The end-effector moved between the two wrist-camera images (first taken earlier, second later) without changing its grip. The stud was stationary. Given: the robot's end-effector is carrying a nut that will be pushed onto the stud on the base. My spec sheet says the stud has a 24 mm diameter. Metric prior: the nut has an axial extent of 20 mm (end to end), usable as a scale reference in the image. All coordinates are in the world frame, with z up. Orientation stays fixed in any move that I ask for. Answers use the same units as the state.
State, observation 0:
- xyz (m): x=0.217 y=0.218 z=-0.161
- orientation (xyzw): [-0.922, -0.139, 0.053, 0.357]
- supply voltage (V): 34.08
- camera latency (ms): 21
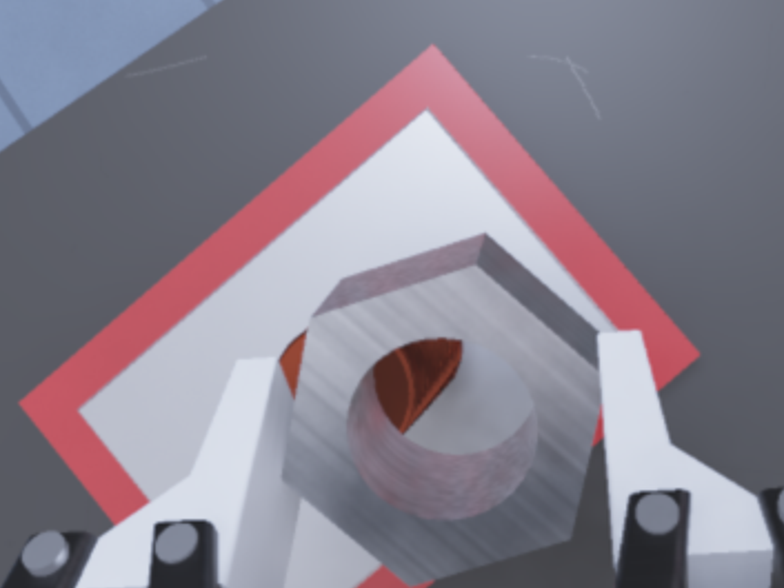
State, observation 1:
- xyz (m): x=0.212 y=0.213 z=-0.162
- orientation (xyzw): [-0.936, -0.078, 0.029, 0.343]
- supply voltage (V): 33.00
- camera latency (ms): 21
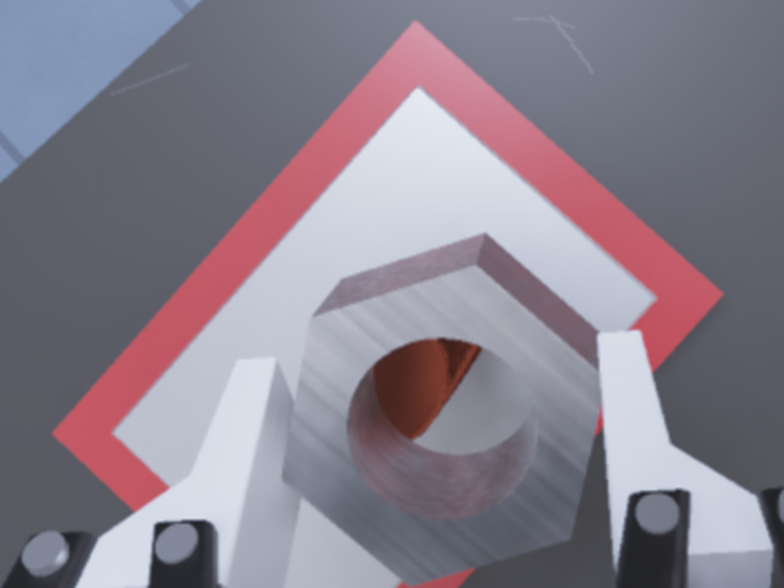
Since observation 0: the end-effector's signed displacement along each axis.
x=-0.005 y=-0.005 z=-0.001
